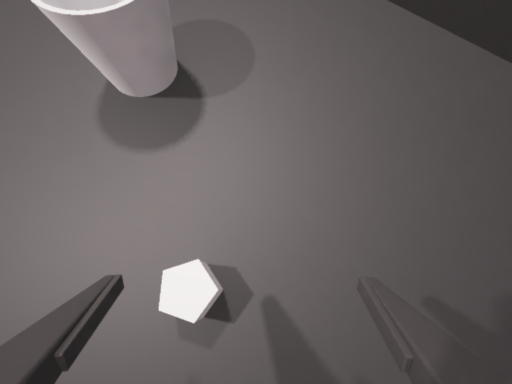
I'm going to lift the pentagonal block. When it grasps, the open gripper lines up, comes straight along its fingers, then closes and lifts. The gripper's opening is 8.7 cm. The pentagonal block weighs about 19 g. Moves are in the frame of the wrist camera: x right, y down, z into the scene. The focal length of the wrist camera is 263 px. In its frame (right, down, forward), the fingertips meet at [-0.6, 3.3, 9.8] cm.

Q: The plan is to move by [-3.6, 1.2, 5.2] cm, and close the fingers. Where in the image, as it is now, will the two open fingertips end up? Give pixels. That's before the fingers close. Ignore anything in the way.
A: [107, 270] and [259, 271]

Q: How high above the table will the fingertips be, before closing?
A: 3.0 cm

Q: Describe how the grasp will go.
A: It slips out of the fingers as they lift.
